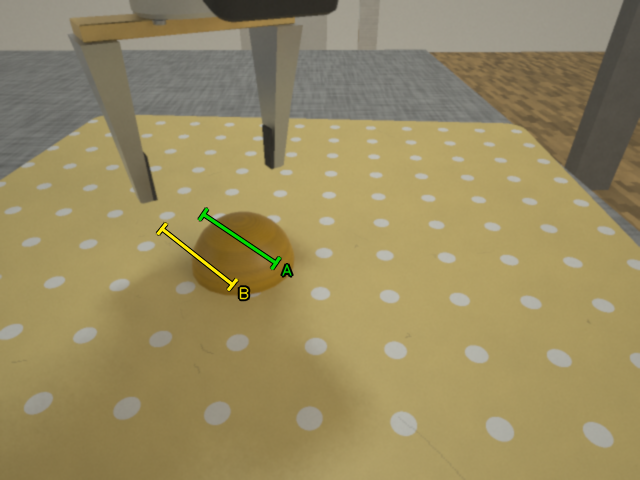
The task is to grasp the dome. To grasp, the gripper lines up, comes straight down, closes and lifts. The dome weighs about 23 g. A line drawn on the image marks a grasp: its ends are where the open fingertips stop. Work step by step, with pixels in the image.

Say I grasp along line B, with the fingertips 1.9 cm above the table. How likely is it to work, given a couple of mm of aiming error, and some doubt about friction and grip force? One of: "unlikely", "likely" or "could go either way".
Open fingertips: (162, 228) and (232, 284)
Way in: clear.
Between the pads: nothing. They close 0.5 cm to the side of it.
Answer: unlikely
